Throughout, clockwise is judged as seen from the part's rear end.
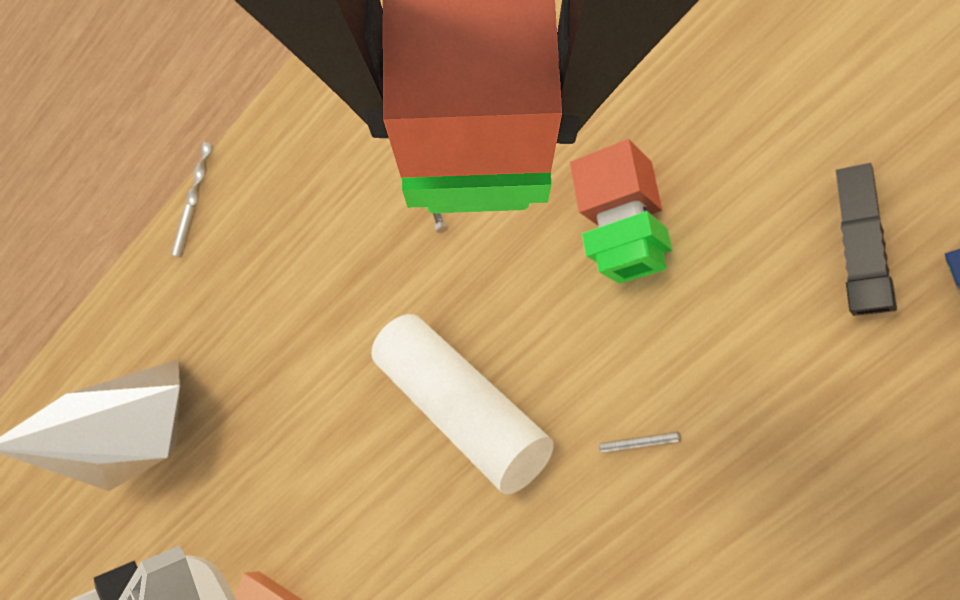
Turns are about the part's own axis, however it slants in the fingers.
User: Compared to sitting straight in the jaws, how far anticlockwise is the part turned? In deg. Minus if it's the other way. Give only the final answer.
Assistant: 4.1
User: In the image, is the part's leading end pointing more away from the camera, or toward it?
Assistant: Away
